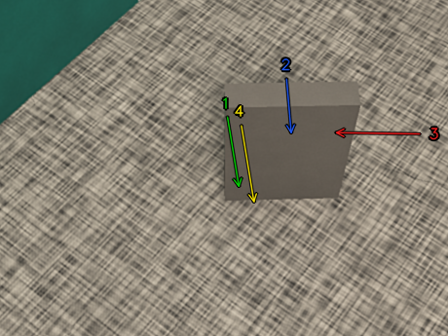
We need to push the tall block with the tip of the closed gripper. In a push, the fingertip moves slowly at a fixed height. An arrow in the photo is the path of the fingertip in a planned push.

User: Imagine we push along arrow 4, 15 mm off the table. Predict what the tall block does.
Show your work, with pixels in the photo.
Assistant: The push goes from (241, 125) to (253, 201).
In the photo, it goes mostly down.
The center of mass is at (286, 145). Projected to the push's height, it's at (282, 173).
The push's line passes left of the center of mass.
Pushing down, left of the center of mass, turns it counterclockwise.
Answer: It slides, and turns counterclockwise by about 45° (seen from above).
